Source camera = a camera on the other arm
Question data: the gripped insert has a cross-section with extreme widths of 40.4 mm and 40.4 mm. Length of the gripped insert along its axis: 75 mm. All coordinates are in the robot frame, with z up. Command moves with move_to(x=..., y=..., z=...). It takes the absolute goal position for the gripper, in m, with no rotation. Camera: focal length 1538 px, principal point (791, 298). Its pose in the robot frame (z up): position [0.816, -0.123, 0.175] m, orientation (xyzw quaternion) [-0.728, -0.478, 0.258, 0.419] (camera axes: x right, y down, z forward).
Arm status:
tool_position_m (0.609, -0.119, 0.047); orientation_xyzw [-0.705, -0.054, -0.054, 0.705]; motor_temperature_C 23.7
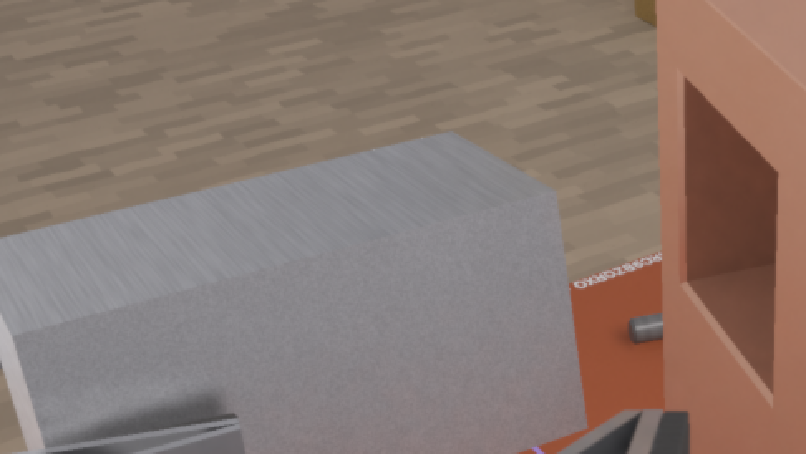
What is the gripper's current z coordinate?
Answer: 0.047
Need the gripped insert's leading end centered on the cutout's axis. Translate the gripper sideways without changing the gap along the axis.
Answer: move_to(x=0.610, y=-0.119, z=0.048)
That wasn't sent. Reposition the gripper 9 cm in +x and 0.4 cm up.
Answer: move_to(x=0.699, y=-0.119, z=0.051)
